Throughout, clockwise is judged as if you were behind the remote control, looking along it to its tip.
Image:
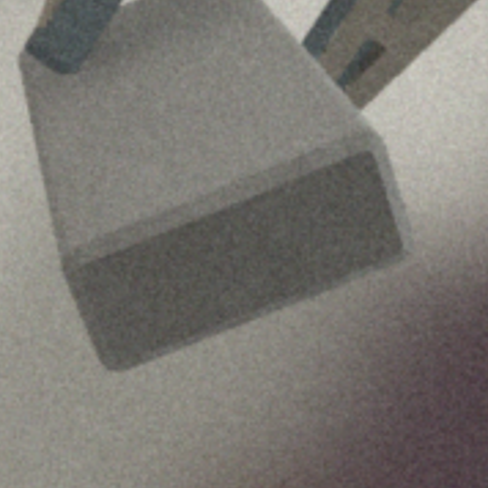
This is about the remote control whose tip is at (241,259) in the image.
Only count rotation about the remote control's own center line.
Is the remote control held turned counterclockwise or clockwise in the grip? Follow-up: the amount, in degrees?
31.8° counterclockwise
